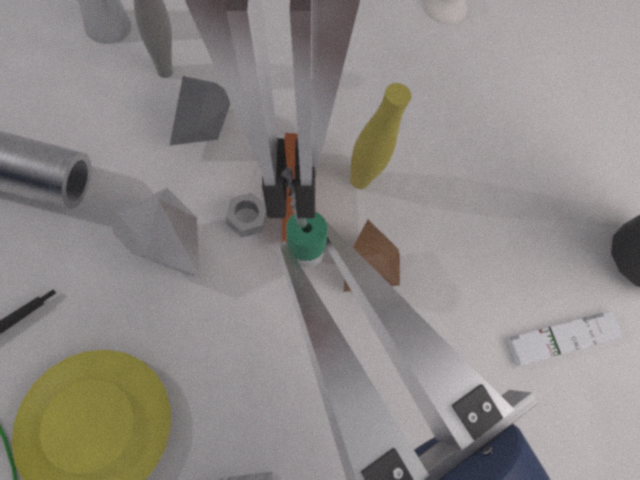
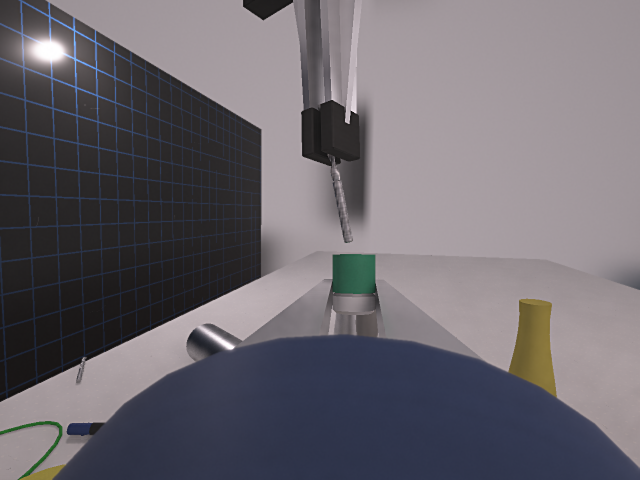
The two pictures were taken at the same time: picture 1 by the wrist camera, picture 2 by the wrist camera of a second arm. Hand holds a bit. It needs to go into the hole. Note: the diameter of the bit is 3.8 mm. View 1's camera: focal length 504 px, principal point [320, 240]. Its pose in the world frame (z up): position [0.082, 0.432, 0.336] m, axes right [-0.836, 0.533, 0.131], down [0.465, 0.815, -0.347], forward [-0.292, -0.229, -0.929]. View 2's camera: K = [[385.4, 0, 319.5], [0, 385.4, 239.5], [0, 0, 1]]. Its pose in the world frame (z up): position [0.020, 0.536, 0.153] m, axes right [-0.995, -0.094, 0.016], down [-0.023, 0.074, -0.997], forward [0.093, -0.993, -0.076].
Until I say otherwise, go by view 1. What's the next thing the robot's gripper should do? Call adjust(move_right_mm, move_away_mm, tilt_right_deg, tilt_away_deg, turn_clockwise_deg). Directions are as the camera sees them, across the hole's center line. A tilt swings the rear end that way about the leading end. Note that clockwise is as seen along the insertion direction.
adjust(2.0, 0.8, 5, 12, 0)
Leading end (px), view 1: [302, 223]
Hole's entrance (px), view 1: [306, 227]
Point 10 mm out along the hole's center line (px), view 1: [307, 216]
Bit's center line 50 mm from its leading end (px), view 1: [289, 180]
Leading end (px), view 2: [348, 242]
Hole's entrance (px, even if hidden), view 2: [353, 254]
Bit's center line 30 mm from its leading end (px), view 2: [335, 171]
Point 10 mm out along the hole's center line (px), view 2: [353, 230]
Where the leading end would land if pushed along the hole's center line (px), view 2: [348, 254]
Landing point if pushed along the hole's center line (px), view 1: [302, 229]
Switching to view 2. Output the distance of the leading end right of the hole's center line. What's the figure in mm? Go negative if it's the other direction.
-2
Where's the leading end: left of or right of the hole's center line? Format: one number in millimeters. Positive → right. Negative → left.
-2
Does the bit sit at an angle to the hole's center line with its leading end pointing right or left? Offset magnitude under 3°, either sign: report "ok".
Right
